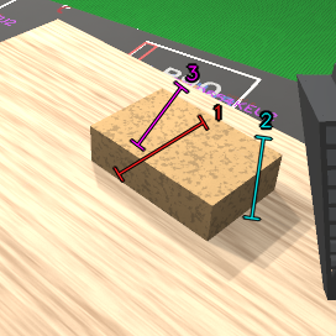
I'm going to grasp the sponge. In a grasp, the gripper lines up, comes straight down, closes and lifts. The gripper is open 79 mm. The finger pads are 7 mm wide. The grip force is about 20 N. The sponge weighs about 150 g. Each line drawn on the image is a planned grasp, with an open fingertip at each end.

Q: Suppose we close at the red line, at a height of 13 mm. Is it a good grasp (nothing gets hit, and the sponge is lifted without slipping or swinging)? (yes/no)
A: yes
